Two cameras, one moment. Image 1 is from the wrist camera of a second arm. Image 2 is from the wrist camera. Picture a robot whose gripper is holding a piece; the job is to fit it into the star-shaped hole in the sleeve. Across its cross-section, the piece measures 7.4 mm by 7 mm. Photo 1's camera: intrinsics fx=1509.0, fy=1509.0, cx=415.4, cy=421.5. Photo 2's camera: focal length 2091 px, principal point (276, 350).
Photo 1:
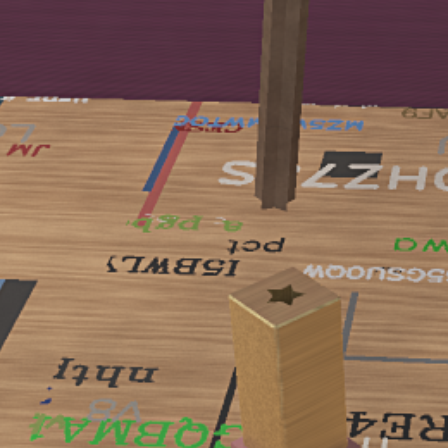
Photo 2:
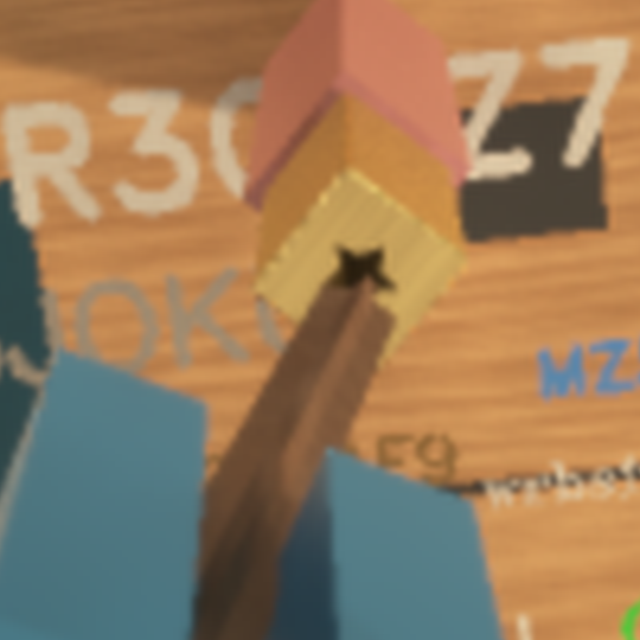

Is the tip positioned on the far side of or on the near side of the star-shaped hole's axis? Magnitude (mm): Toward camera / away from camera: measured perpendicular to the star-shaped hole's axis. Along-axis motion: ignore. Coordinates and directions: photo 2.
near side, 4 mm

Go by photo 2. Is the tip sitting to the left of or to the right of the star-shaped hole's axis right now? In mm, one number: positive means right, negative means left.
-1

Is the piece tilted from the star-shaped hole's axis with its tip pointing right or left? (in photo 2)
right

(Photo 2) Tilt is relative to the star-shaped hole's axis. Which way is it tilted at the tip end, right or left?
right

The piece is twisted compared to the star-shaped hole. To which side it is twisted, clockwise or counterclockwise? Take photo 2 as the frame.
Counterclockwise

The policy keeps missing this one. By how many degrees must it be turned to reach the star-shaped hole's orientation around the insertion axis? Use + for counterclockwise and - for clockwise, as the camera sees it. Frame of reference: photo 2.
-15°
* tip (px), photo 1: (274, 201)
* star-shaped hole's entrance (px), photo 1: (284, 295)
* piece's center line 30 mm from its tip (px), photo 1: (283, 51)
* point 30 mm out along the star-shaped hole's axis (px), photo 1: (273, 154)
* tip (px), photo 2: (354, 312)
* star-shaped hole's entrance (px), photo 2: (359, 276)
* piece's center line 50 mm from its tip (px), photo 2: (258, 509)
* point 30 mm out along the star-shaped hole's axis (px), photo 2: (362, 378)
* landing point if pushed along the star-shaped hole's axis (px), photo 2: (353, 242)
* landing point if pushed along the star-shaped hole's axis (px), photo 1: (282, 305)

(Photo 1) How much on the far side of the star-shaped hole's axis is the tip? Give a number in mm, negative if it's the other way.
-4

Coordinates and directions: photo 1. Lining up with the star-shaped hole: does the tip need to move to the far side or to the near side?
far side
